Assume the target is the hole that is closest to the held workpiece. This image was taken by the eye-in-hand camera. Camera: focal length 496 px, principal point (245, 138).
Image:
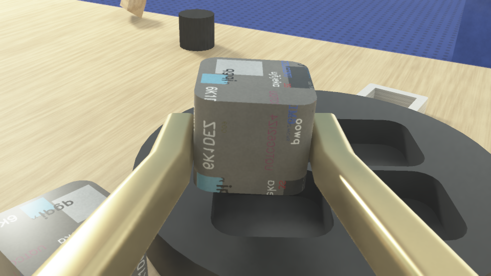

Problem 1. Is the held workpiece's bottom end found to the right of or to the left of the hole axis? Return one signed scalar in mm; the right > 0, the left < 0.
-8

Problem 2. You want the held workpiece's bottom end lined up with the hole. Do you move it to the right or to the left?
Right

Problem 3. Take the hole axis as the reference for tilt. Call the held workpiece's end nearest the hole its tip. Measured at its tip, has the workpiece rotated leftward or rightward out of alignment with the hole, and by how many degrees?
Leftward, 2°

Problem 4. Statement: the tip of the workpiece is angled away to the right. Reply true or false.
false

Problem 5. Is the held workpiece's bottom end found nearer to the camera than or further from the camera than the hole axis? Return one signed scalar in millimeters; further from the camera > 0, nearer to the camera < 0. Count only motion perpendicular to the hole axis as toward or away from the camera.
-3

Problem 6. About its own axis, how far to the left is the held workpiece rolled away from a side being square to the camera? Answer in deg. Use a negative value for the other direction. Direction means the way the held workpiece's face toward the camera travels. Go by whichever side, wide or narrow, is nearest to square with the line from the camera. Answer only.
-2
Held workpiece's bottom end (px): (249, 163)
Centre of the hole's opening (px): (270, 198)
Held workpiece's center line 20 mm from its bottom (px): (252, 111)
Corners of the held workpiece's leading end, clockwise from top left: (200, 135), (296, 140), (307, 196), (191, 191)
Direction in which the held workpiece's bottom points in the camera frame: [-0.06, 0.87, 0.48]
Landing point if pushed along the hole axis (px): (247, 201)
